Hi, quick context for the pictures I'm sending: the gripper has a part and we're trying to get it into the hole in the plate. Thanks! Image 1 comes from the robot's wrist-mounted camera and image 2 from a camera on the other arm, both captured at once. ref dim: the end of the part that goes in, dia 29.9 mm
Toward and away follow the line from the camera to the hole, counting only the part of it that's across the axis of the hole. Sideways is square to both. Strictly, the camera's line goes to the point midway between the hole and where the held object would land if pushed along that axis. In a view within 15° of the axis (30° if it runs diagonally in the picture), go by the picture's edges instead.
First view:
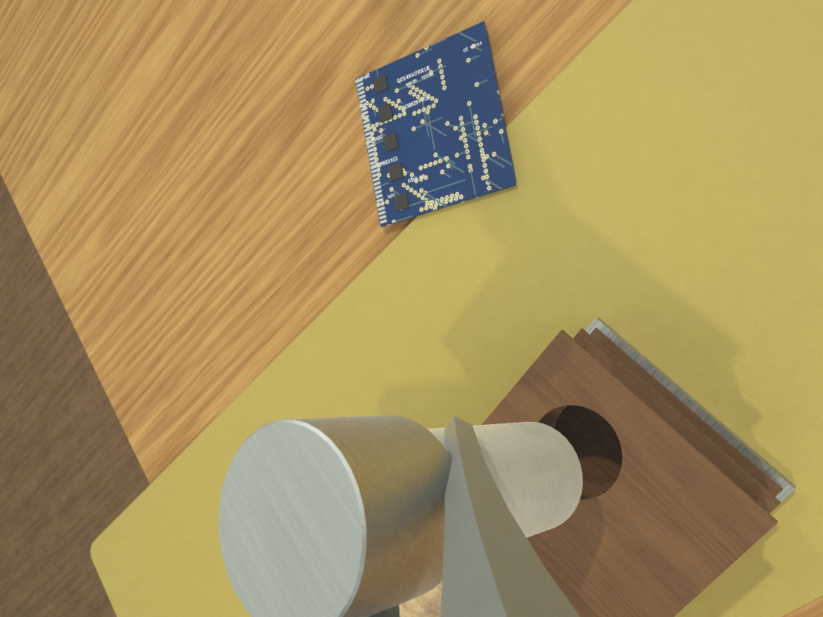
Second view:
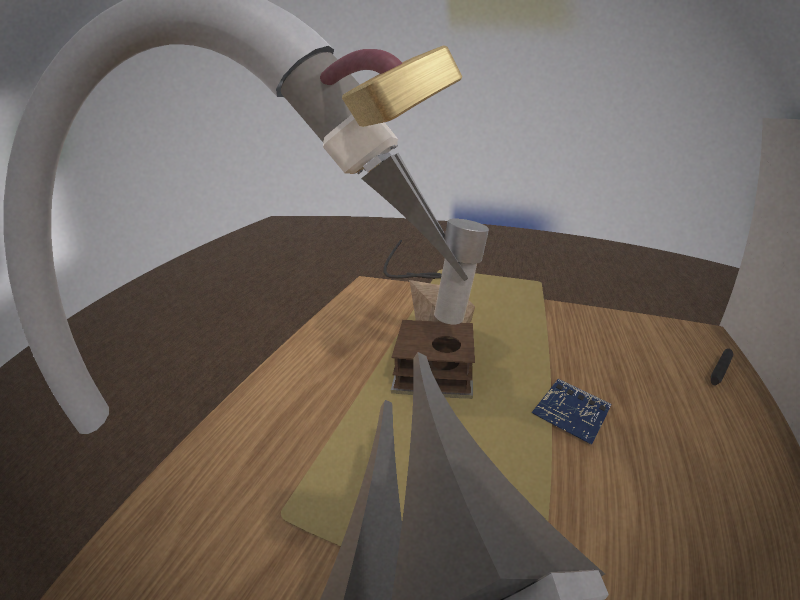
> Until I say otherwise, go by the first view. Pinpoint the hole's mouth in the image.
[574, 452]

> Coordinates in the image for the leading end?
[532, 475]

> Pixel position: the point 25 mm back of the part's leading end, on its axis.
[486, 484]

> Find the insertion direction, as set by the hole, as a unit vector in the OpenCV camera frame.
[0.50, 0.01, 0.87]

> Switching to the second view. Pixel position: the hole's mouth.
[446, 344]

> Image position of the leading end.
[448, 316]

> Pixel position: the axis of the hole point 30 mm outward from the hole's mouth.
[447, 319]

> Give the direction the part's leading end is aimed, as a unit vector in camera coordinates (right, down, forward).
[-0.12, 0.87, 0.47]

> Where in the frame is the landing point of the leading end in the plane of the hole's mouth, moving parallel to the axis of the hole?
[447, 342]

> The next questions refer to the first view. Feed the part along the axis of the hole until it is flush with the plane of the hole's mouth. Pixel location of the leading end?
[567, 454]

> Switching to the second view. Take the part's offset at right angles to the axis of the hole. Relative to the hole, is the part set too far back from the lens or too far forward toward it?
Too far back from the lens, 2.1 mm.

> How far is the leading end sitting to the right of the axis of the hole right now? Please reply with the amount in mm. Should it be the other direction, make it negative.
+1.0

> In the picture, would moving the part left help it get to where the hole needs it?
Yes

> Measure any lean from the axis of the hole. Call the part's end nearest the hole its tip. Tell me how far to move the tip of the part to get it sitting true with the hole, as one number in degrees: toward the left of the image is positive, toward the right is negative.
-9°
